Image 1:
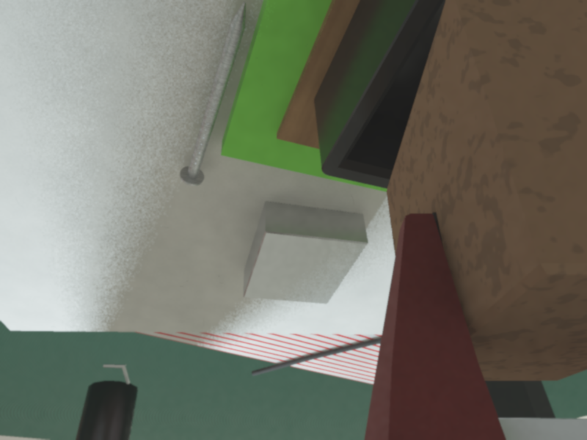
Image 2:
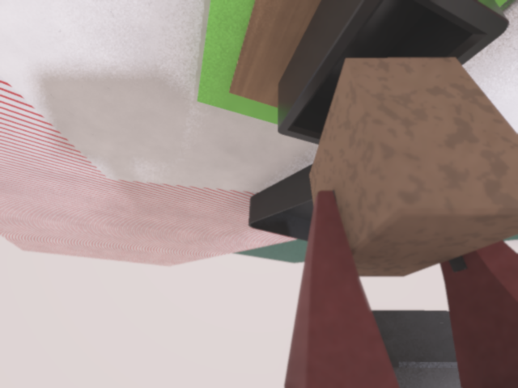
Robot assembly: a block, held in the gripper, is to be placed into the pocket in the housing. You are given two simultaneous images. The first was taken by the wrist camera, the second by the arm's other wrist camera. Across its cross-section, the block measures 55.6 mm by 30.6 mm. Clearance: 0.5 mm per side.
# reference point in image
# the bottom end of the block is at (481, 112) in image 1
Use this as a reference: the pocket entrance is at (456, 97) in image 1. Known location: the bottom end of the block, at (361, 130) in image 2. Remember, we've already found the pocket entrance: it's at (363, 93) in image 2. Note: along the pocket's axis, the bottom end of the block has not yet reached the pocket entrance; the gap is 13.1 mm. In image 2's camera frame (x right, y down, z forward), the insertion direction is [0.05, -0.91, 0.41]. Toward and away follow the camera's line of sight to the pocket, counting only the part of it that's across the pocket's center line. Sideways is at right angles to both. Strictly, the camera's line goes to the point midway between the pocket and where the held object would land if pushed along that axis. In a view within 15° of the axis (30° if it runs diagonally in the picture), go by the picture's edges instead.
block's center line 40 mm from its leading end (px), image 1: (536, 290)
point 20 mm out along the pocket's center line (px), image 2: (371, 135)
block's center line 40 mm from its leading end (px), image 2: (393, 227)
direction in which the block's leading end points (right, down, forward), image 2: [0.00, -0.86, 0.52]
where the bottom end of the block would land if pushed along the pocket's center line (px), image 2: (357, 105)
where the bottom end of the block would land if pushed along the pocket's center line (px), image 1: (464, 76)

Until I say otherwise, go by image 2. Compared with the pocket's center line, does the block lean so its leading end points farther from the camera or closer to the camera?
farther

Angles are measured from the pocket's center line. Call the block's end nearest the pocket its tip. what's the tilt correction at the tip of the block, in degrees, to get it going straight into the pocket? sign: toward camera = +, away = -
+5°

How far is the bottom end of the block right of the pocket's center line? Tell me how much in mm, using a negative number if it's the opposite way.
-2.8

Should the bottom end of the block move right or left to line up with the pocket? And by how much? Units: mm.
right, 2.8 mm

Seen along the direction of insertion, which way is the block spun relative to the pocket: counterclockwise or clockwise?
It's spun counterclockwise.

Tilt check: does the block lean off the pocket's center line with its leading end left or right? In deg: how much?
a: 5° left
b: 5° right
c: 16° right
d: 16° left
a

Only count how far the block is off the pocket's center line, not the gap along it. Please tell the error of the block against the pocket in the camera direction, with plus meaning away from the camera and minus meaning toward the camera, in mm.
+5.1 mm
